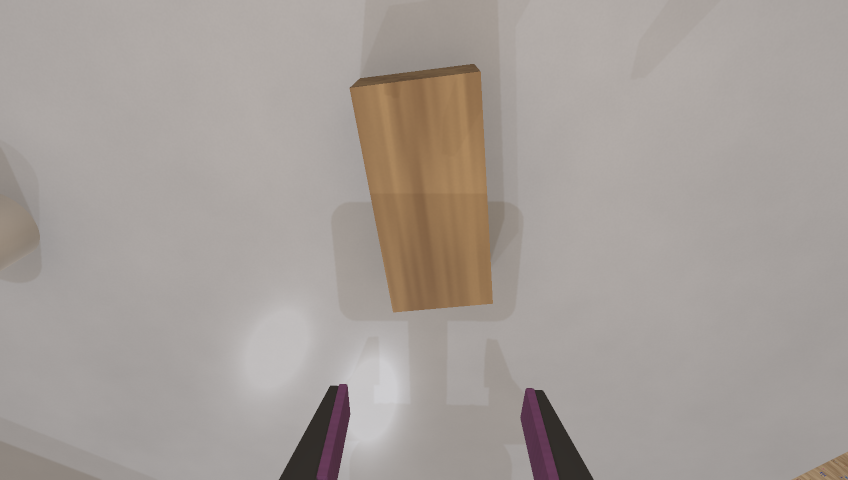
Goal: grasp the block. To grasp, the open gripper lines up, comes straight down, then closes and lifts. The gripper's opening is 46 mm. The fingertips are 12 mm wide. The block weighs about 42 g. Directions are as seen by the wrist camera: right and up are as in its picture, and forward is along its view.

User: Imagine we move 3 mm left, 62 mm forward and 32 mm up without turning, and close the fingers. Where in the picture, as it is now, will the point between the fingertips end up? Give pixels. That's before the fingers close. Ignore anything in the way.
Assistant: (424, 265)

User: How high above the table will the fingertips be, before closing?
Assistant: 6 mm

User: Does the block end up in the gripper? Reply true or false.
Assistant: false

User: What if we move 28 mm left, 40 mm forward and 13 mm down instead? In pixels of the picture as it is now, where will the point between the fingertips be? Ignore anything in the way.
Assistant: (354, 394)

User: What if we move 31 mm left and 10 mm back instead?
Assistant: (306, 416)

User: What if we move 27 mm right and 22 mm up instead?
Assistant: (538, 318)
